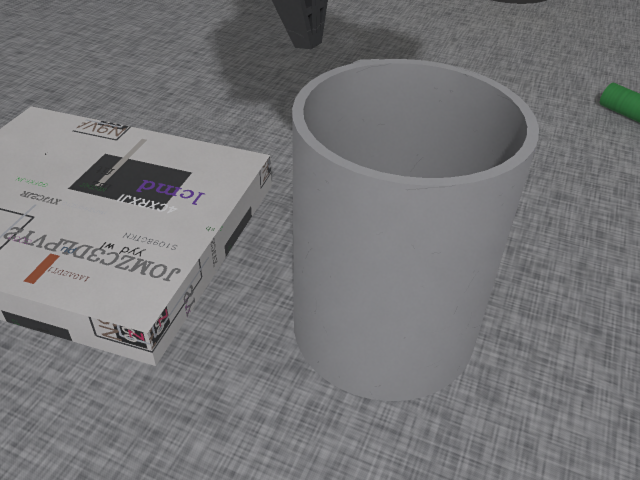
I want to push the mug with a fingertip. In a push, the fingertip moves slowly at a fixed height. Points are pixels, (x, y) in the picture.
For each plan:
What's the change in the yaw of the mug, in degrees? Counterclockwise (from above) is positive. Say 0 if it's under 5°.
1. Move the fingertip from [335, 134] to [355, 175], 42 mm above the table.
0
